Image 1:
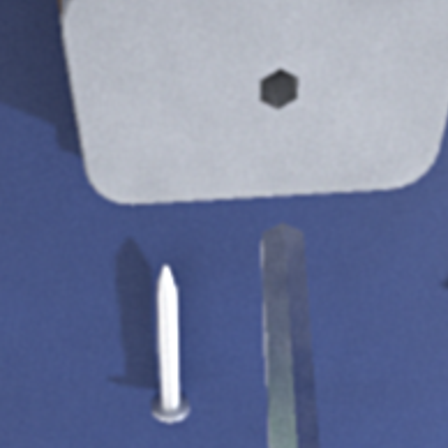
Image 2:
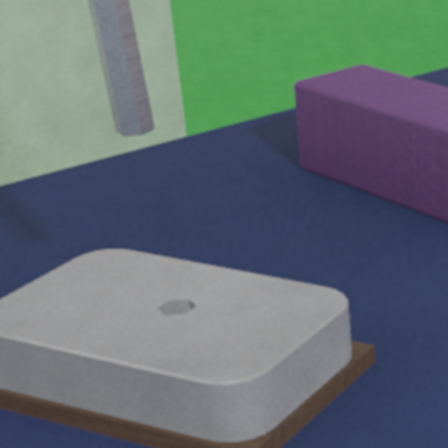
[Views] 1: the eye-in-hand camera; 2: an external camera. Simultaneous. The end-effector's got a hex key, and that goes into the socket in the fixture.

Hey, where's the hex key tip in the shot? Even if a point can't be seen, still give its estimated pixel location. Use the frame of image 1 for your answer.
(281, 239)
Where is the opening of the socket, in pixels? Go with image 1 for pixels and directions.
(279, 89)
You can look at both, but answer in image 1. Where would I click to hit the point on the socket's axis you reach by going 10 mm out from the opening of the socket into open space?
(284, 120)
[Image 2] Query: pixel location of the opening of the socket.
(176, 307)
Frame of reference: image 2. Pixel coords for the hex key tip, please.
(135, 131)
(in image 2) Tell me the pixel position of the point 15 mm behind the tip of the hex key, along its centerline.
(121, 65)
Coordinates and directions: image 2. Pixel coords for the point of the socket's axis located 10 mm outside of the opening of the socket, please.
(171, 268)
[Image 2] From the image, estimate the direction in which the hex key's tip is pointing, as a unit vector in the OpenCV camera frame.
[0.07, 0.91, 0.40]
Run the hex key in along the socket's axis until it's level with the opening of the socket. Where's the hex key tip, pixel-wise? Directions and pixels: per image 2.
(160, 305)
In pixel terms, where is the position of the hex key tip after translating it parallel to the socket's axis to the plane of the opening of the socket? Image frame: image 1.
(259, 94)
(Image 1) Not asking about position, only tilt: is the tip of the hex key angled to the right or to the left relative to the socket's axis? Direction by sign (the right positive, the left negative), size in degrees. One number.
4
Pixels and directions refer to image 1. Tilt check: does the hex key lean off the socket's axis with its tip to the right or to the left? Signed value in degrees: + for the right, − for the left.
4
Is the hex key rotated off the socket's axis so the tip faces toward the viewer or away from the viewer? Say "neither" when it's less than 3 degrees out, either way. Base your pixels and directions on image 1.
neither
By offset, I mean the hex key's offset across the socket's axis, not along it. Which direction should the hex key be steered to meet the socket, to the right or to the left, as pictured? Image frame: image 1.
It should be steered to the right.
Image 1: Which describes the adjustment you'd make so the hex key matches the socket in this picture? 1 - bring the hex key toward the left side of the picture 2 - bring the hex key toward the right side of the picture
2
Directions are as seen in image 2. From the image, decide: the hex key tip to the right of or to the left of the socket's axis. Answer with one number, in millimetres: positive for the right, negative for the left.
-4
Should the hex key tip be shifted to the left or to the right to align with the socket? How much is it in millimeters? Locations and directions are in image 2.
Right, 4 mm
